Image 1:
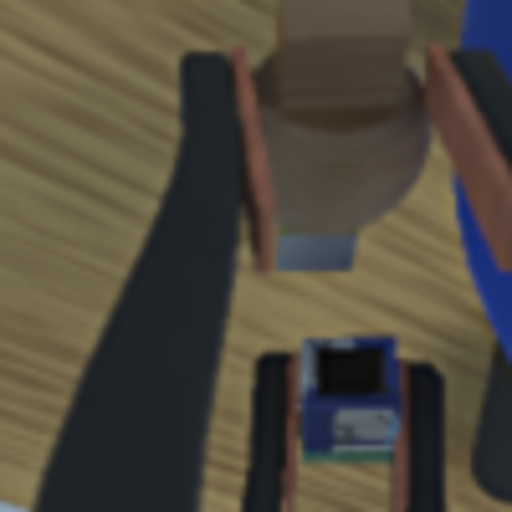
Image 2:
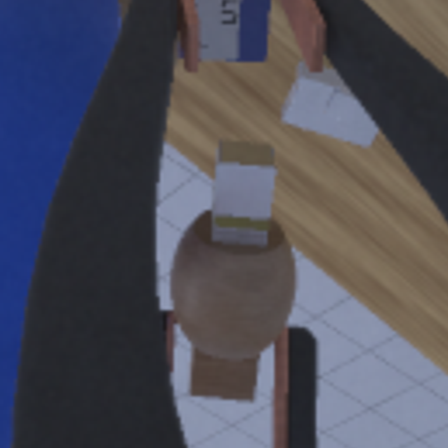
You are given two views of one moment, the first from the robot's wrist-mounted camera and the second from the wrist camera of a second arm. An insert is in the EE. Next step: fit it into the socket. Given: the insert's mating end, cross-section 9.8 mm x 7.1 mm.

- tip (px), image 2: (246, 153)
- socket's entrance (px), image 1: (350, 371)
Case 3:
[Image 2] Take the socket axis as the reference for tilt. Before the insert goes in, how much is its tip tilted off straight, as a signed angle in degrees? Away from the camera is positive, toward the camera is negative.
+1.8°
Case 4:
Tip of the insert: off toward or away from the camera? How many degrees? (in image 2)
Away, 1.8°
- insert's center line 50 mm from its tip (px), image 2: (223, 361)
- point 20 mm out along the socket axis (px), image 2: (215, 143)
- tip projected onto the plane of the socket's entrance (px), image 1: (307, 330)
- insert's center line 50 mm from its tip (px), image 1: (340, 44)
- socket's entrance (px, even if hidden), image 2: (220, 43)
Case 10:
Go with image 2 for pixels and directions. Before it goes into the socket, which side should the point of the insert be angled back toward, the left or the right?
It should be angled back toward the left.
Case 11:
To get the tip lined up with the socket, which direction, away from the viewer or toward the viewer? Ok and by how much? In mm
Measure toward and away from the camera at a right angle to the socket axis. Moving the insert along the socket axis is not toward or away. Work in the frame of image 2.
toward, 6.8 mm
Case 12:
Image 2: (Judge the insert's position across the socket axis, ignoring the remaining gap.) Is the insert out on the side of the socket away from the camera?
Yes
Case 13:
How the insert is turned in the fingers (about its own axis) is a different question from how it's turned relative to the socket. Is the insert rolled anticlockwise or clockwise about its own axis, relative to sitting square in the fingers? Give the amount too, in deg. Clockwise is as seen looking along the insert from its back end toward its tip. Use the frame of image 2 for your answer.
0.0°
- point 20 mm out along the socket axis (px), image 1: (357, 313)
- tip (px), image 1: (311, 248)
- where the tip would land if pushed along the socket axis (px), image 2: (255, 24)
